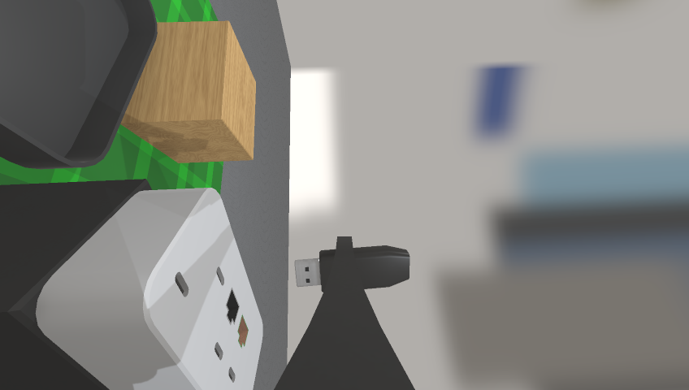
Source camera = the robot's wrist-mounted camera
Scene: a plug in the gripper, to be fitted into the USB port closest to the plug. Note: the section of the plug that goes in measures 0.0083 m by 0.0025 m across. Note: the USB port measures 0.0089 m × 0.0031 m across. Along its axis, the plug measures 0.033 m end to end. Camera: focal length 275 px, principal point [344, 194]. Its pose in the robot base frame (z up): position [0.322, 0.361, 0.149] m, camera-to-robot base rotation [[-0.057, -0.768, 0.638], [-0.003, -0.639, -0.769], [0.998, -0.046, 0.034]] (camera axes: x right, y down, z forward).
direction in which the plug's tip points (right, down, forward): [-1.00, 0.06, -0.07]
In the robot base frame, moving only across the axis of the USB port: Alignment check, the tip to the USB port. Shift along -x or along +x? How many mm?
-x, 1.6 mm
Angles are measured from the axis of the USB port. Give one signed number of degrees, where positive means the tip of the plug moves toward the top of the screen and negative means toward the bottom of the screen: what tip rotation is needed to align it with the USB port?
2
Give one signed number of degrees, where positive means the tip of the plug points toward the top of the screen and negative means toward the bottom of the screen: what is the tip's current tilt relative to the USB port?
-2
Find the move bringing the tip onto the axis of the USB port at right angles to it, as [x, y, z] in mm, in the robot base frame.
[-1.6, 0.6, 0.0]
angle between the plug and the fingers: 95°
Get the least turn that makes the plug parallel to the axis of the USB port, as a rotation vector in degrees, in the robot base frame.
[-1, -2, 0]
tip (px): [295, 273]
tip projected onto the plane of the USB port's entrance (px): [184, 279]
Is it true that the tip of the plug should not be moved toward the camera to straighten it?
Yes
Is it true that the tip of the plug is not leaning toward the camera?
No
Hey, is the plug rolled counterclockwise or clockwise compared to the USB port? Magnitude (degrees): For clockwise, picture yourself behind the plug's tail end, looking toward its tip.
clockwise, 19°
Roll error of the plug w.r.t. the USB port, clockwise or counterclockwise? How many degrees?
clockwise, 19°
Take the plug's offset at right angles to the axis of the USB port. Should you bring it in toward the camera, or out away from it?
In toward the camera
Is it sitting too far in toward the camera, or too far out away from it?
Too far out away from it
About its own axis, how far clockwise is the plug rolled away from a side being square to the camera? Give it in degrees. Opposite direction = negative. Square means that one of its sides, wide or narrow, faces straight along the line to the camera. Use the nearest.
-30
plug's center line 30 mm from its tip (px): [398, 265]
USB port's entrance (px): [182, 284]
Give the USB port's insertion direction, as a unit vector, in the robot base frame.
[0.00, 0.00, -1.00]
